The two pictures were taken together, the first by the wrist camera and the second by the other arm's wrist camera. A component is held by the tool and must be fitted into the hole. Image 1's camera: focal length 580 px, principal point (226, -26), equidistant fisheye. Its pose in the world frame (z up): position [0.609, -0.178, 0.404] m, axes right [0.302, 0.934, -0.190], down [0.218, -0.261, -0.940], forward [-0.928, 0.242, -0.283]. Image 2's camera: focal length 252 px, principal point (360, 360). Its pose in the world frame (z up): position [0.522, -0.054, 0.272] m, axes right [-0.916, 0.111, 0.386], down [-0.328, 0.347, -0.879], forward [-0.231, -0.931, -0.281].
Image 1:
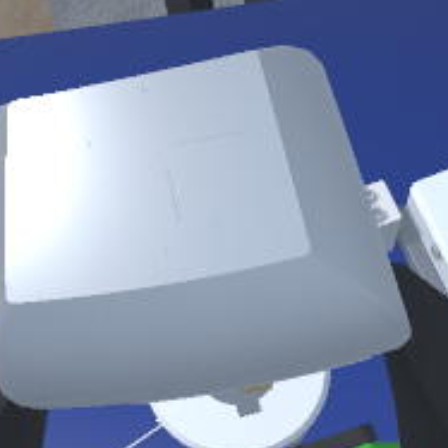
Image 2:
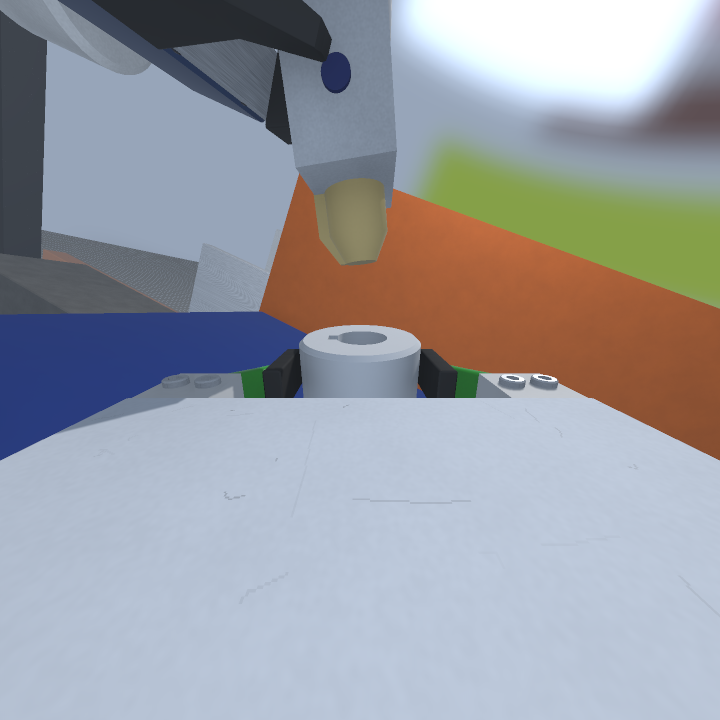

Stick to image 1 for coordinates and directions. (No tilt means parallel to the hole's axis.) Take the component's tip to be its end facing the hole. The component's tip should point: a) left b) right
a
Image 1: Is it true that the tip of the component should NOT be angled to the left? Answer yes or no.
no
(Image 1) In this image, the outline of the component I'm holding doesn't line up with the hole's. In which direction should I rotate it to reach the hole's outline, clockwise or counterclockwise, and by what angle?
Counterclockwise, 5°.
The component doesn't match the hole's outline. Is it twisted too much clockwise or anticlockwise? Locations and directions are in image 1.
clockwise
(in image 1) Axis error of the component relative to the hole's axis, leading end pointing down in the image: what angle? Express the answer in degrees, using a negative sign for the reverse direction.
-7
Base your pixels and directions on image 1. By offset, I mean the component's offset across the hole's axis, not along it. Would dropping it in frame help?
Yes
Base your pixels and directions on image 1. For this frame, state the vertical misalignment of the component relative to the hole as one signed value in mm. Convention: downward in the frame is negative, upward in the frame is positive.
+1.0 mm
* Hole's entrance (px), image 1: (237, 368)
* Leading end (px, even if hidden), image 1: (251, 338)
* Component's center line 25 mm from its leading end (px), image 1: (240, 323)
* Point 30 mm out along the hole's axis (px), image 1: (232, 345)
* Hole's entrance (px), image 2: (361, 337)
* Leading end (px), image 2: (361, 262)
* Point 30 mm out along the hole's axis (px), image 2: (361, 271)
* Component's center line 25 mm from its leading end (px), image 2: (354, 195)
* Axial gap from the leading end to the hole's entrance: 33.4 mm
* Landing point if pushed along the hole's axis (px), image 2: (361, 340)
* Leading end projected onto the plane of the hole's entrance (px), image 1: (254, 365)
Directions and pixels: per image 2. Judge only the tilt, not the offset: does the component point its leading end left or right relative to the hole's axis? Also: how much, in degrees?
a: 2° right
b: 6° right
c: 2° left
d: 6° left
b
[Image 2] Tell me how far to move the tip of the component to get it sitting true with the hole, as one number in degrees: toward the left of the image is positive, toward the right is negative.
6°
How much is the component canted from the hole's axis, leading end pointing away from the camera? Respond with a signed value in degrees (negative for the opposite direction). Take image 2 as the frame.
-6
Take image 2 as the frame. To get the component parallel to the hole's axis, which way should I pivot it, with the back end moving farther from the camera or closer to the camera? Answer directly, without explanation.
Closer
